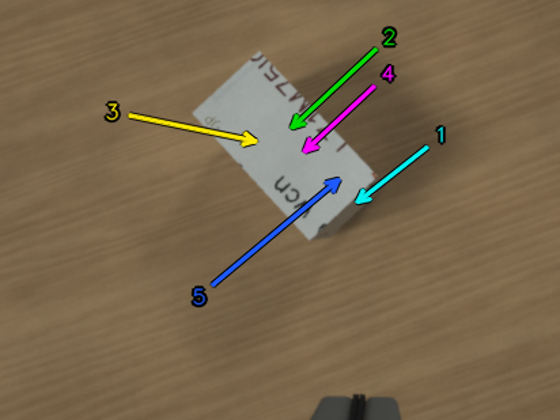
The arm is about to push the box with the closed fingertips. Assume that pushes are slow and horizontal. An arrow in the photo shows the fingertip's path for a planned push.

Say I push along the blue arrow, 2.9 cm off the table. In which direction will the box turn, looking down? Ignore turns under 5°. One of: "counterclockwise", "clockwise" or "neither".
counterclockwise
